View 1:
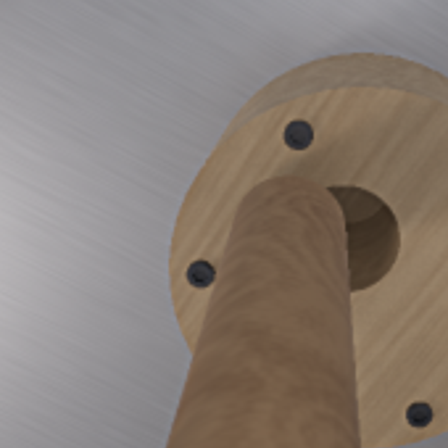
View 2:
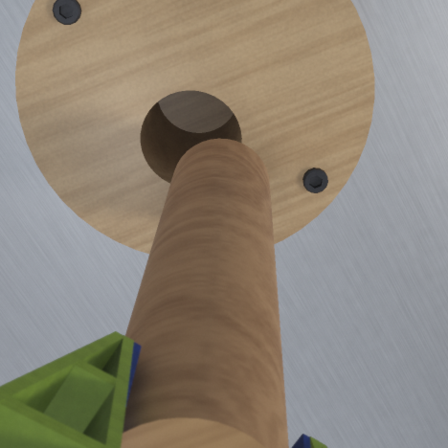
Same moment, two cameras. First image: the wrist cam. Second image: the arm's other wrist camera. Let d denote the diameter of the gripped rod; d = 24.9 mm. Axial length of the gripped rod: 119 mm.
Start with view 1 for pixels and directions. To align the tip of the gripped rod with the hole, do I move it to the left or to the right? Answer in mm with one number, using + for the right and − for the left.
+12.4
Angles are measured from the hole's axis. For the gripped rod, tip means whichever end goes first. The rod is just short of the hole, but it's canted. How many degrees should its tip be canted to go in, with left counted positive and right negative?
-2°
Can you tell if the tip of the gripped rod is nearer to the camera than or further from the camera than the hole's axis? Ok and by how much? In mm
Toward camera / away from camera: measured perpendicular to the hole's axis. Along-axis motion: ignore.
nearer, 2.9 mm
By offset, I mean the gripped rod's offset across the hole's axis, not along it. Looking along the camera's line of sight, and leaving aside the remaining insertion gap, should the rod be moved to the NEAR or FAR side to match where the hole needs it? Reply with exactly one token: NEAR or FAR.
FAR
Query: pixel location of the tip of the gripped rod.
(289, 229)
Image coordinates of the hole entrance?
(343, 240)
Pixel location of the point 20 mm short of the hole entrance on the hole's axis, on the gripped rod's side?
(342, 271)
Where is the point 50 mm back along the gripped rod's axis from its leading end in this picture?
(279, 322)
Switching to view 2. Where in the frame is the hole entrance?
(191, 140)
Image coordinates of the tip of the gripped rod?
(221, 185)
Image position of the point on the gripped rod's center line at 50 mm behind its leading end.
(212, 265)
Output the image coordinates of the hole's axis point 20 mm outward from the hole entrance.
(187, 164)
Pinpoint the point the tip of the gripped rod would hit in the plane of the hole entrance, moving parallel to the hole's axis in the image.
(221, 177)
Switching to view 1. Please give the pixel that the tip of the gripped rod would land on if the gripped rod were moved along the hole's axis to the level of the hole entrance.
(291, 221)
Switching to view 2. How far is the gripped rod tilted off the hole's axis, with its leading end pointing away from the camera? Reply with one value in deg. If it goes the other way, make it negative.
+1
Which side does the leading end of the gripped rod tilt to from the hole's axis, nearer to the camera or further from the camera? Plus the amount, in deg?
further, 1°
